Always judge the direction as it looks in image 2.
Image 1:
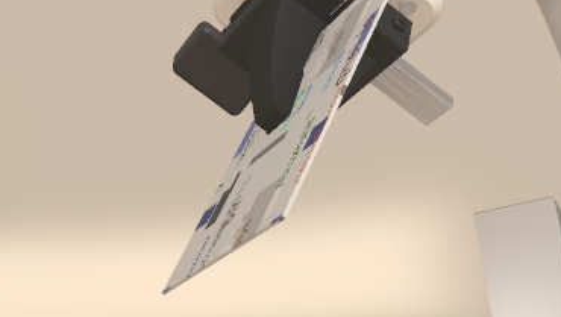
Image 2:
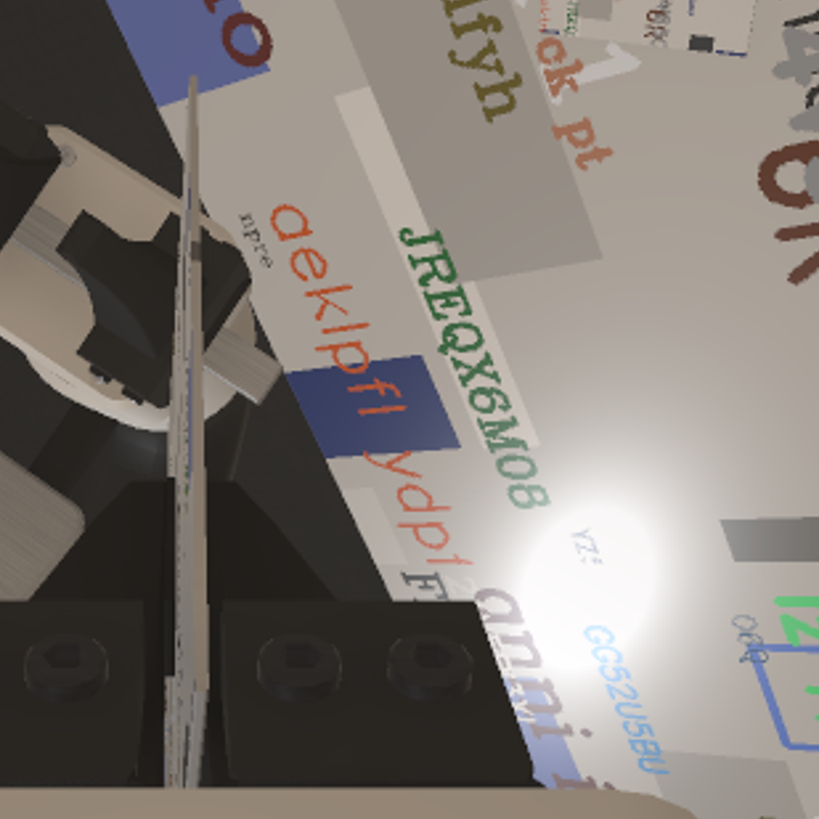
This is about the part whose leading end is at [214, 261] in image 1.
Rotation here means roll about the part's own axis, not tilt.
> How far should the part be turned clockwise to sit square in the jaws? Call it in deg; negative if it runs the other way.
-2.9
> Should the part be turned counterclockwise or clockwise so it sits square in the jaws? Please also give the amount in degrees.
2.9° counterclockwise
